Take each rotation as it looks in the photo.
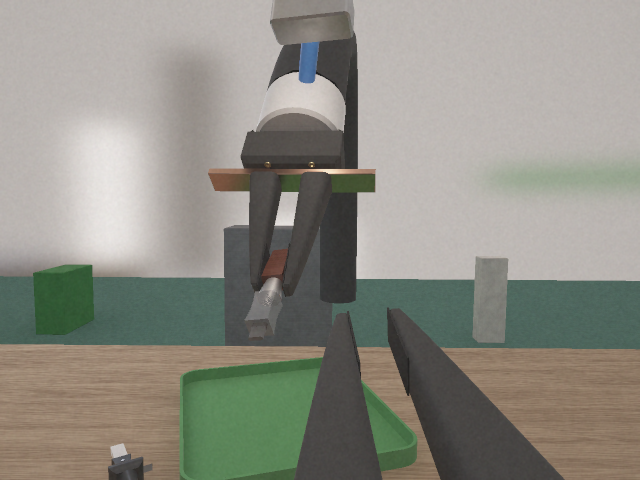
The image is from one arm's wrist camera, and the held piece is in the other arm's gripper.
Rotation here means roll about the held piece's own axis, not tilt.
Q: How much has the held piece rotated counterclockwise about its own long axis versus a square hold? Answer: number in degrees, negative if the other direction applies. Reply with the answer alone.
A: 10

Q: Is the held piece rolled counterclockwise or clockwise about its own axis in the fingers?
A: Counterclockwise
